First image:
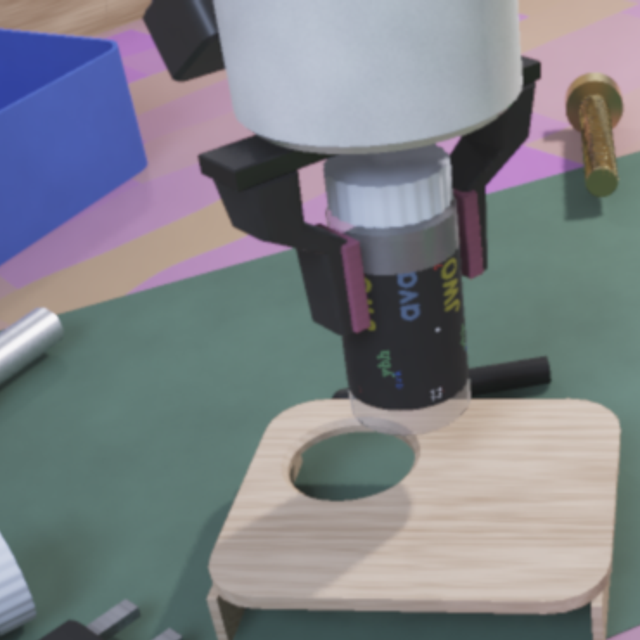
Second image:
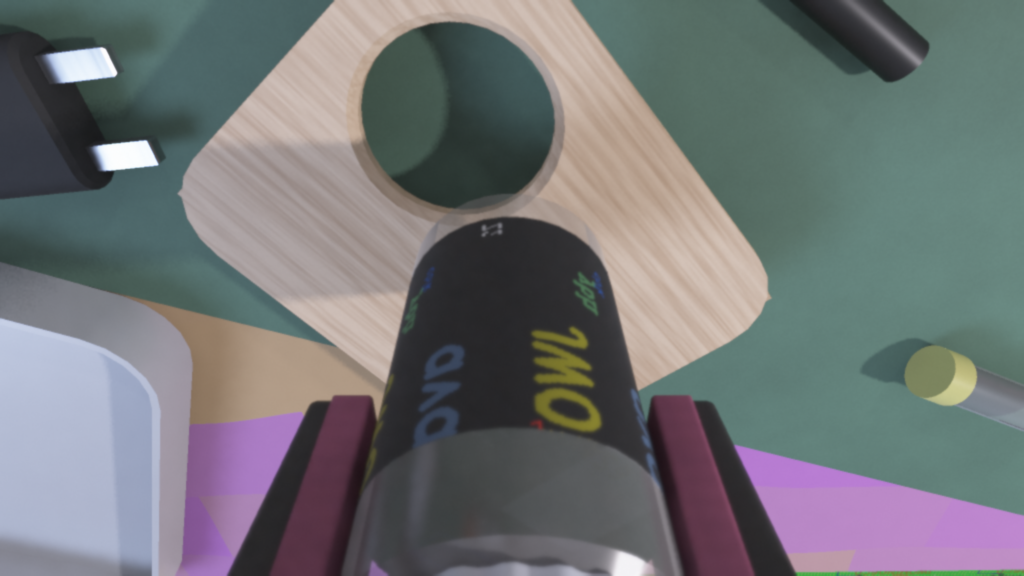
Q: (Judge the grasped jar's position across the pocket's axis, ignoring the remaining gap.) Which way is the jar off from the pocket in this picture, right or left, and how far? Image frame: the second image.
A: Right, 16.1 mm
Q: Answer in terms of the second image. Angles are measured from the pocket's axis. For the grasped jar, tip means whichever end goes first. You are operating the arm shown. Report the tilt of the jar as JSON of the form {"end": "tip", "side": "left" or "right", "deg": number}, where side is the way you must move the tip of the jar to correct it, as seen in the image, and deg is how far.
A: {"end": "tip", "side": "right", "deg": 2.4}
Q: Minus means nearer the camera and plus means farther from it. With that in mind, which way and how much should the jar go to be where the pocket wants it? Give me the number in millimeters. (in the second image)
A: -18.3 mm
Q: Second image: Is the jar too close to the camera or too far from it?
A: Too far
